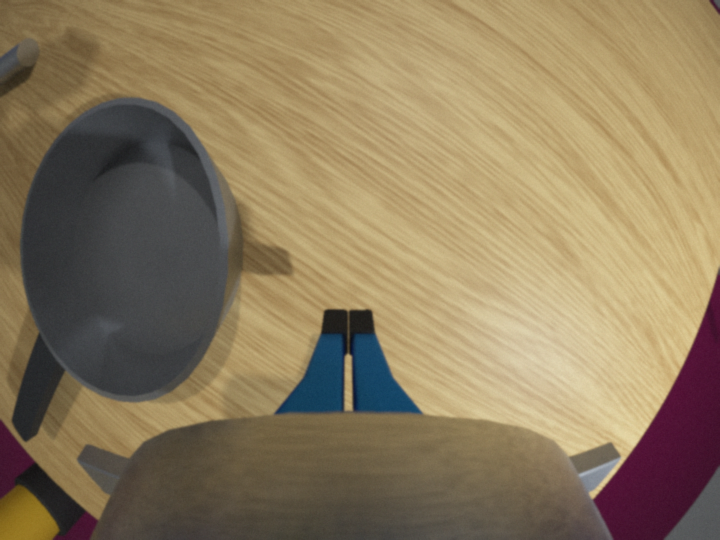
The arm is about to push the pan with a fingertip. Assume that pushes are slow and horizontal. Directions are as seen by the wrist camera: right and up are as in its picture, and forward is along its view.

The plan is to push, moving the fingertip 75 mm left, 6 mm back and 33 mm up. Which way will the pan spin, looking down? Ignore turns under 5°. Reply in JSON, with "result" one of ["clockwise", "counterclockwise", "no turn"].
{"result": "counterclockwise"}
